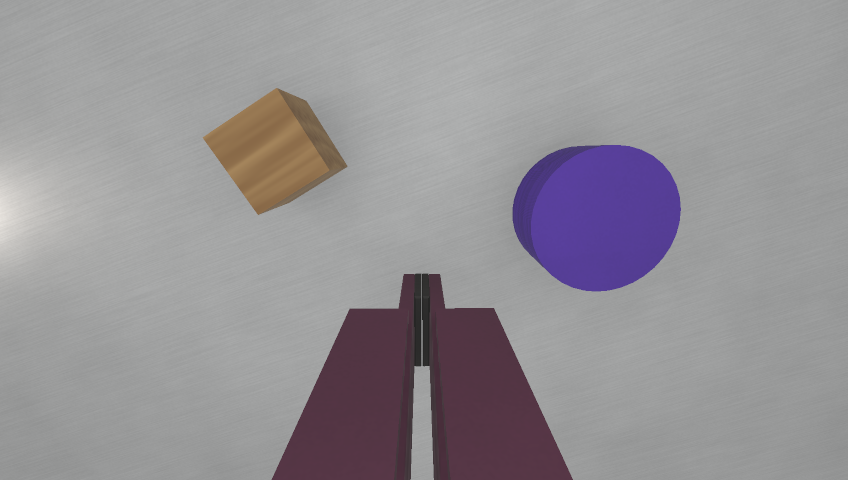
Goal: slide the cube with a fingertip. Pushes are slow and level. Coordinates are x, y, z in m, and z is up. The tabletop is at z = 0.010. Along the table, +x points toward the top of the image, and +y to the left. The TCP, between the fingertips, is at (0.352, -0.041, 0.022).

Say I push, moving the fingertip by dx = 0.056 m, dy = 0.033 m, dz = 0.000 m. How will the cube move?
It slides, and turns counterclockwise by about 60° (seen from above).

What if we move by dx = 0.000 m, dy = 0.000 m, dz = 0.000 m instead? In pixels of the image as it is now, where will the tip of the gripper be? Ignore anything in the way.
(421, 303)

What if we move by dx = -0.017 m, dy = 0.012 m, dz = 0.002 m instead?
(387, 351)
